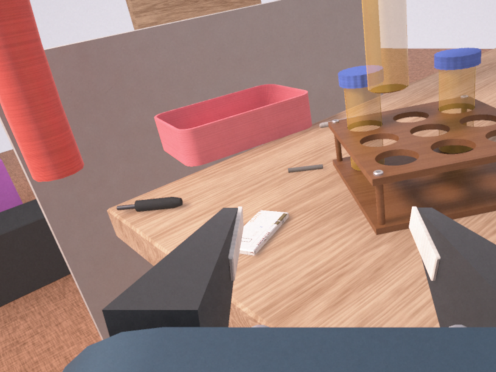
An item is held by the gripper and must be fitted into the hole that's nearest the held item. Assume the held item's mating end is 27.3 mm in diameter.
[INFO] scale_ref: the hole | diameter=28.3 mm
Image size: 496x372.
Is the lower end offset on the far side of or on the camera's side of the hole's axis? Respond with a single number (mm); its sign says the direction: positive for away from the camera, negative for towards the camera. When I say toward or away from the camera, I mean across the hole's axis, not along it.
-0.9
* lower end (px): (388, 88)
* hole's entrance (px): (379, 139)
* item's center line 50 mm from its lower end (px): (384, 9)
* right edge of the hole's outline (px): (399, 138)
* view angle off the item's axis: 76.4°
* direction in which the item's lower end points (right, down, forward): [0.15, 0.87, 0.47]
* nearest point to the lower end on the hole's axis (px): (375, 89)
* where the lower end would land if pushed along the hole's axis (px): (390, 139)
